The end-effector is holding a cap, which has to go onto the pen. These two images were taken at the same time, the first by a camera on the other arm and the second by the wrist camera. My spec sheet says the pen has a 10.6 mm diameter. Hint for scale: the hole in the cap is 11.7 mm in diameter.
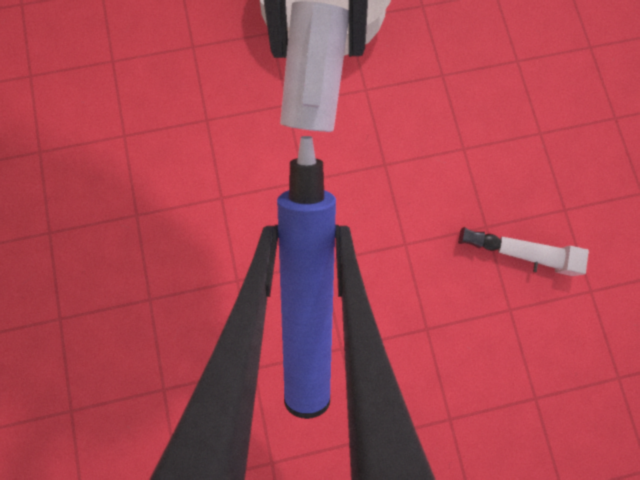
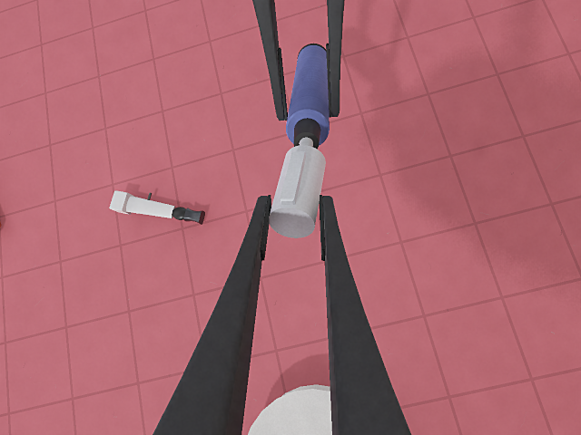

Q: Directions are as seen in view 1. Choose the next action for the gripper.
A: Swing the cap's back end 7 degrees left and 9 degrees towards the camera, pivoting on its leading end. Shift the cap 1.8 mm towards the camera. Then push it straight on.
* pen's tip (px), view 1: (306, 137)
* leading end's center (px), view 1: (306, 127)
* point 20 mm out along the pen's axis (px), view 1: (306, 58)
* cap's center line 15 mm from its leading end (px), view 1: (313, 70)
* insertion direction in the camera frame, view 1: [-0.01, 0.89, 0.46]
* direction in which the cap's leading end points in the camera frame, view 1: [-0.13, 0.94, 0.32]
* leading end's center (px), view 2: (305, 160)
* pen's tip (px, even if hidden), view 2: (305, 153)
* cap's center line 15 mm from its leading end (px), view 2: (298, 190)
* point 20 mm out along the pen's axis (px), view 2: (302, 185)
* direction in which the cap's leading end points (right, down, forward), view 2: [0.17, -0.75, 0.64]
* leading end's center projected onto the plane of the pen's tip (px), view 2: (305, 157)
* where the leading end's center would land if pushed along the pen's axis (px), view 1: (306, 135)

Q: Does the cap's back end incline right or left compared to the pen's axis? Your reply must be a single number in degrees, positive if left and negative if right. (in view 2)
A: 5
